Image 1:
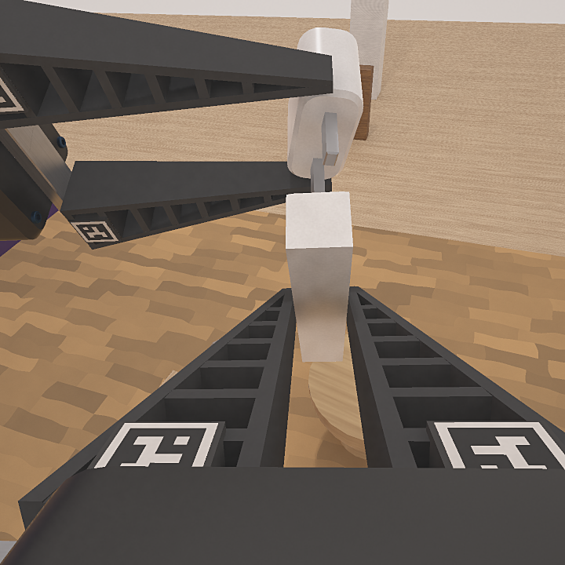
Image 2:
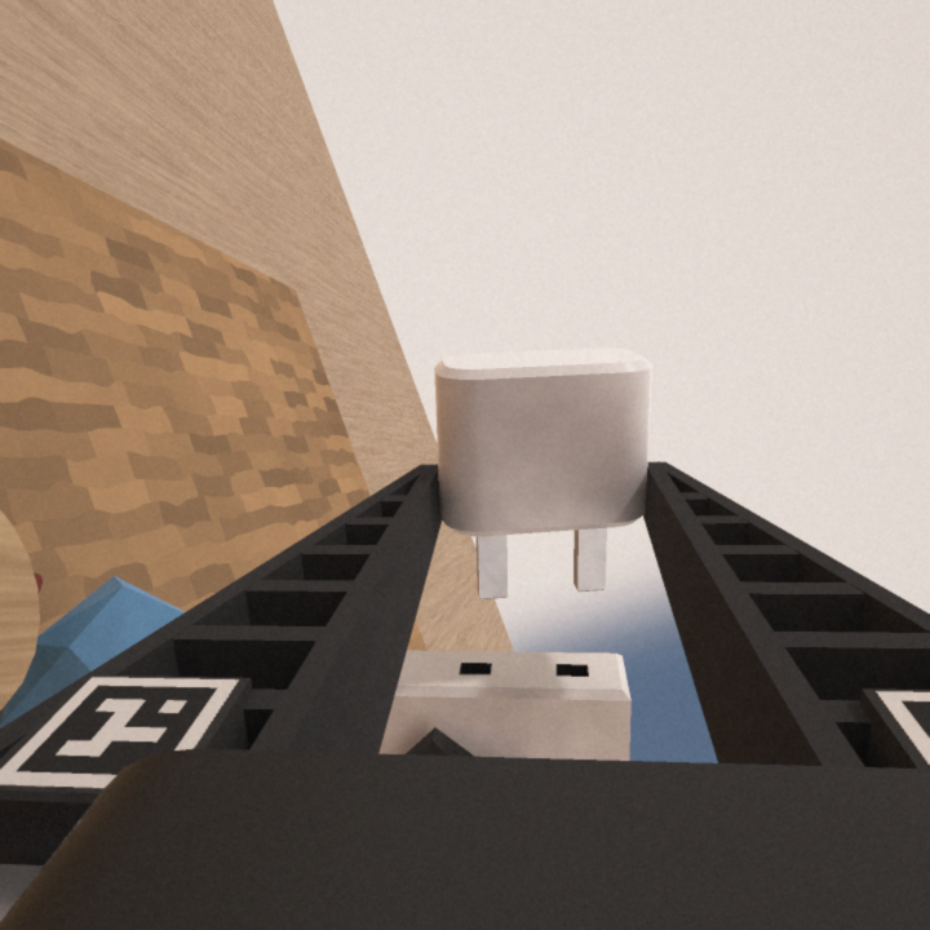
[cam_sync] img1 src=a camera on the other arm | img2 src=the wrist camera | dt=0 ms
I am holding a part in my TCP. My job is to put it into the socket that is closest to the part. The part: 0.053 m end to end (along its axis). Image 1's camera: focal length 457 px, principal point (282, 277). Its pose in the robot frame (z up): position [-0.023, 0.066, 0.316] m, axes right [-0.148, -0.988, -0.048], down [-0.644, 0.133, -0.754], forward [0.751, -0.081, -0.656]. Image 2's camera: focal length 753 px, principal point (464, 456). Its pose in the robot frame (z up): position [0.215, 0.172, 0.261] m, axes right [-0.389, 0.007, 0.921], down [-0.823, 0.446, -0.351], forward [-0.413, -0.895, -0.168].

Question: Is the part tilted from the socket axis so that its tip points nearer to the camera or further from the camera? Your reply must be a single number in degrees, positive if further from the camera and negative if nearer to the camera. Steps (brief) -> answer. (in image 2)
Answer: Tip at (541, 591)
50 mm back along its center line: (541, 370)
If it were straight, that would be at (538, 370)
The difference has a component of 0.0 px nearer to the camera
At about 0.89 px/mm, that's 0.0 / 0.89 = 0.0 mm
Its tail end leans asin(0.0 / 50) = 0° that way
Final answer: 0
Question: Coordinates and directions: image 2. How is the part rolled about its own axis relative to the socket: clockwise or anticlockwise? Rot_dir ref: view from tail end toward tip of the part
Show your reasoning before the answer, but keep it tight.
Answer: Across its tip, its midline runs from (478, 596) to (602, 587)
Matched to the socket, that would run from (478, 590) to (605, 592)
So it's rolled about 12° anticlockwise
Final answer: Anticlockwise
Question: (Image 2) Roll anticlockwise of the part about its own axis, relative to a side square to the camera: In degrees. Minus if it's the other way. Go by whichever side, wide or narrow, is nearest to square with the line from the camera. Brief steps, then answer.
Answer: Across its tip, its midline runs from (478, 596) to (602, 587)
Square to the camera, that would run from (478, 590) to (605, 593)
So it's rolled about 12° anticlockwise
Final answer: 12
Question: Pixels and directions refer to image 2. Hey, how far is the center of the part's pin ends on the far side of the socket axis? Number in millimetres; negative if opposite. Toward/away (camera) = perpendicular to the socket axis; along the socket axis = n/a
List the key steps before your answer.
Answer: Image 2: tip at (541, 591), socket at (523, 669)
Image 1: tip at (324, 182), socket at (318, 234)
Let g be the gap along the axis, d the offset away from image 2's camera, and s the offset to the right in image 2
s ≈ 4.2 mm
In image 2 it looks 16.7 mm out along the axis: 0.84 g + 0.54 d - 0.01 s = 16.7
In image 1 it looks 2.4 mm across the axis (right is positive): 1.0 d + 0.01 s = 2.4
Solving: g = 18.4 mm, d = 2.4 mm
Final answer: 2.4
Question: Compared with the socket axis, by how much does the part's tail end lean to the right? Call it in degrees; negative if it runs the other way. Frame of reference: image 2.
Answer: 1
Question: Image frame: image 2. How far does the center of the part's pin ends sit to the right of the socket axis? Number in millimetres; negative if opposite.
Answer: 4.2
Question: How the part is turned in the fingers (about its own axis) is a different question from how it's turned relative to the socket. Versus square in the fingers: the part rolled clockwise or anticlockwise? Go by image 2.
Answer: Anticlockwise
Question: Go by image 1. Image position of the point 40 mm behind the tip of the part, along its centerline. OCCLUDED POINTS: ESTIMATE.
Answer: (321, 100)
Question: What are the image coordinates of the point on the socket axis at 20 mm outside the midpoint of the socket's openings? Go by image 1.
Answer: (317, 186)
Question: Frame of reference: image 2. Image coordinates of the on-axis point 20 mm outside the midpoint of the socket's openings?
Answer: (521, 590)
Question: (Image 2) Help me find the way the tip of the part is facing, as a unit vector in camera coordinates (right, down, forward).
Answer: [0.03, 0.96, 0.29]
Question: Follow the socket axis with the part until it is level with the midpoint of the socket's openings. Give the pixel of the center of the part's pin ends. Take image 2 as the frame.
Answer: (542, 663)
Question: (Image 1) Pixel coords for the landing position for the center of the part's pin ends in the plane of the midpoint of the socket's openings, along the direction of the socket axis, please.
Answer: (325, 226)
